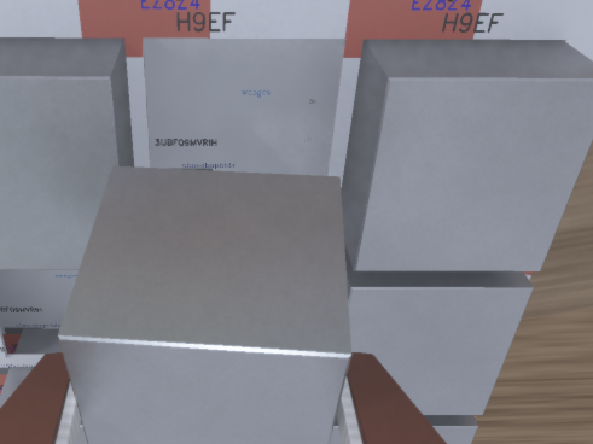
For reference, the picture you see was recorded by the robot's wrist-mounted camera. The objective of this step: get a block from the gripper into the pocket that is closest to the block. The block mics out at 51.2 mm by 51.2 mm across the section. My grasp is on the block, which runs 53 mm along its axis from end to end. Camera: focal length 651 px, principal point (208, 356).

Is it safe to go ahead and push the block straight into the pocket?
No. Swing the block's rear end 6° right and 9° toward the camera, pivoting on its leading end. Move the block 6.3 mm right and 15.7 mm toward the camera. Then push it straight in.
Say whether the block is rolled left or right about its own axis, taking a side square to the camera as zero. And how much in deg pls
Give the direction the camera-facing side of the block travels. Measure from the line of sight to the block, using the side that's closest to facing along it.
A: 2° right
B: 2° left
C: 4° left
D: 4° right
C
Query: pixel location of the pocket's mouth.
(240, 137)
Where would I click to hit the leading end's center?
(224, 256)
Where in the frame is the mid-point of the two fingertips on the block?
(208, 361)
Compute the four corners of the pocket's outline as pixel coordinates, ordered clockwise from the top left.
(142, 38), (345, 38), (321, 220), (153, 219)
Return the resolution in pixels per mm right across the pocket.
3.6
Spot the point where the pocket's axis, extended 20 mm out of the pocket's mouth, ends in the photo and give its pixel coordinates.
(243, 168)
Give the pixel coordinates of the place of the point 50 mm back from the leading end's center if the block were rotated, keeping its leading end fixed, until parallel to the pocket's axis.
(228, 392)
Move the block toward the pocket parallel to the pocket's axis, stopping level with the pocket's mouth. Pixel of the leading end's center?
(221, 190)
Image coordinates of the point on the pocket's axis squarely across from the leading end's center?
(246, 198)
